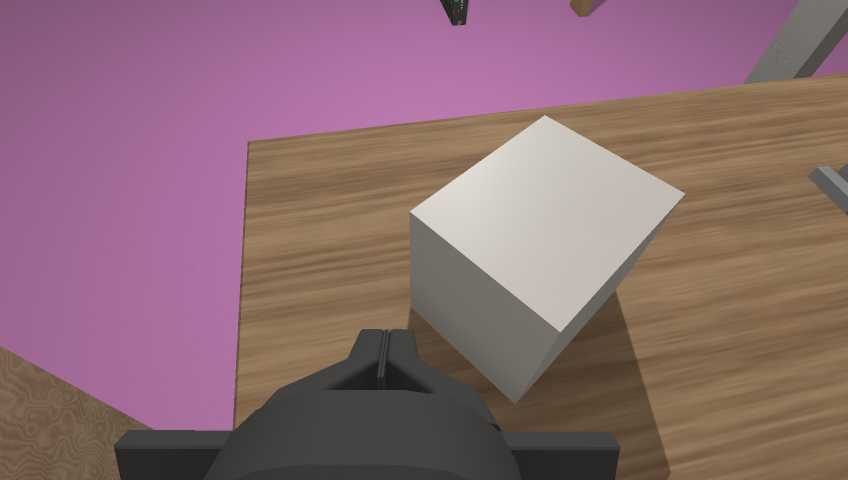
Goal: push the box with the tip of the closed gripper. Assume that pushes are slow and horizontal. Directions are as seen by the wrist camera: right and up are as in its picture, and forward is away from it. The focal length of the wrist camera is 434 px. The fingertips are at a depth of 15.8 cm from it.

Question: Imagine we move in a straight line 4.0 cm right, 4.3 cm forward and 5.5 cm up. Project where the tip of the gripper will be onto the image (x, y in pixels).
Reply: (480, 212)

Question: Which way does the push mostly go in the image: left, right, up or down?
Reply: up

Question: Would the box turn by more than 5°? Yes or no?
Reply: Yes
